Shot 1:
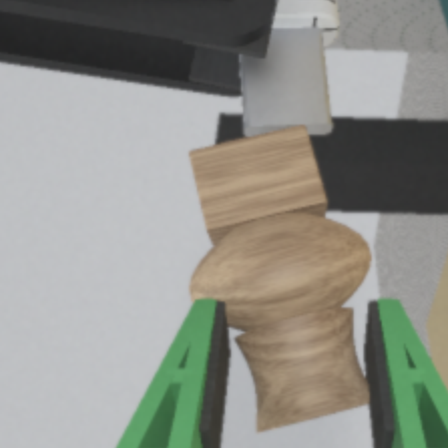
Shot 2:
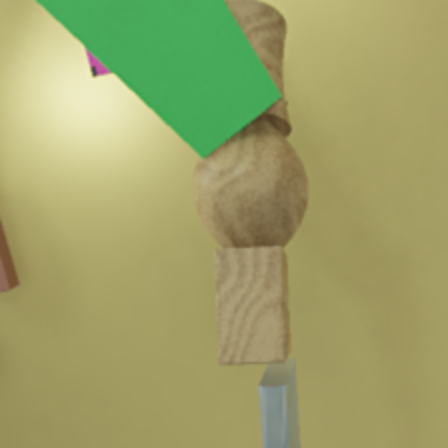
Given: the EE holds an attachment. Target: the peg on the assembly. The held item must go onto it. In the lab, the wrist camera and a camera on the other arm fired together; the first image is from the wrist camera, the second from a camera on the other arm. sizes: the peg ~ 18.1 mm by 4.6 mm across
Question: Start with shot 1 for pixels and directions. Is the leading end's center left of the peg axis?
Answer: yes
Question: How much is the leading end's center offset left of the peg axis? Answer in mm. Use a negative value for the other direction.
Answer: 8
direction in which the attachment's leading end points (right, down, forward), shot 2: [0.04, 0.99, -0.12]
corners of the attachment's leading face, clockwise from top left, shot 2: [217, 365], [235, 353], [291, 351], [286, 362]
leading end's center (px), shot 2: [258, 357]
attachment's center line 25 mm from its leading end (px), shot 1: [278, 264]
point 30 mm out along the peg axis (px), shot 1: [300, 270]
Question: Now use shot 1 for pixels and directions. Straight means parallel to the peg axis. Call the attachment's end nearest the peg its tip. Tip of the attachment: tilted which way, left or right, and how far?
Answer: 10° to the left
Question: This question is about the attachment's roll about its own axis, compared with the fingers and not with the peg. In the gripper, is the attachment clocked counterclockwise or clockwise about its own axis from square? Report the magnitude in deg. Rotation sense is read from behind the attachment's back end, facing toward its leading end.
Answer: 0°
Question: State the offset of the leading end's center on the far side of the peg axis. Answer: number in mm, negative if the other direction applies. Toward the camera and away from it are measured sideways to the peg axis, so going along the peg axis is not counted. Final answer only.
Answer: -2
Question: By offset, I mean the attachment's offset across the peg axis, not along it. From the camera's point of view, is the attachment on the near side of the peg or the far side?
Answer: The near side.
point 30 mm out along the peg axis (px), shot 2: [267, 195]
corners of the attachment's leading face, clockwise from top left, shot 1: [187, 150], [305, 122], [304, 145], [195, 171]
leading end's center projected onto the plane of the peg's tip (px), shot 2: [259, 386]
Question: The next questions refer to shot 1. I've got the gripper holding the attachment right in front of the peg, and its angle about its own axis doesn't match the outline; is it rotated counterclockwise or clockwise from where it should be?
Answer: It's rotated 4° counterclockwise from where it should be.
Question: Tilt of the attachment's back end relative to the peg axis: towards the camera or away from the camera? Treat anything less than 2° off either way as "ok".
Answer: ok
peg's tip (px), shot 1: [288, 130]
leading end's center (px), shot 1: [248, 147]
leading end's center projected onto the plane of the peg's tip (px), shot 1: [247, 127]
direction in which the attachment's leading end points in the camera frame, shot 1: [-0.25, -0.94, 0.23]
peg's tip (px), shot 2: [278, 371]
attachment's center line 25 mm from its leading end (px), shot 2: [252, 201]
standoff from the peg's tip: 5 mm
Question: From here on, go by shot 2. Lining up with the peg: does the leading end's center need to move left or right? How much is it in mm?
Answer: 3 mm right
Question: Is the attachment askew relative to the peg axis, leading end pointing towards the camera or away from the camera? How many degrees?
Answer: 10° towards
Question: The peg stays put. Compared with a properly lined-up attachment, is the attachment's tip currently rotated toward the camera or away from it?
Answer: The tip is rotated 10° toward the camera.
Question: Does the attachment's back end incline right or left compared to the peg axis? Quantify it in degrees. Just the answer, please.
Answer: 1° right
